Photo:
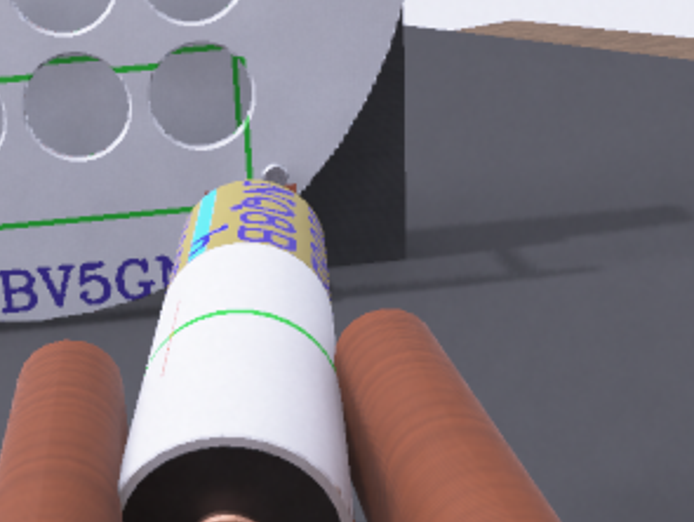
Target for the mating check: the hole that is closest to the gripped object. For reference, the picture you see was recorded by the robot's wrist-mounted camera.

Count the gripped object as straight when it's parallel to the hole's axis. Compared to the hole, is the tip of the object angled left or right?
Right.

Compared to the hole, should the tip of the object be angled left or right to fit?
Left.

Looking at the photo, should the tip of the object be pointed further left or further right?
It should be pointed further left.

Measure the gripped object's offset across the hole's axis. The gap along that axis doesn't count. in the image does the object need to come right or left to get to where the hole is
left

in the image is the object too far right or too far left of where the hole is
too far right

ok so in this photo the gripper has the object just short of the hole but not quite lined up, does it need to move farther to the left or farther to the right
farther to the left

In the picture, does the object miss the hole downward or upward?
It misses downward in the picture.

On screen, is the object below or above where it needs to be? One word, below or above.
below

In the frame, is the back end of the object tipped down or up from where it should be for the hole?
down

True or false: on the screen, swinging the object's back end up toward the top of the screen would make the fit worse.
False

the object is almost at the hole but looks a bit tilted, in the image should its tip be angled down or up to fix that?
its tip should be angled down.
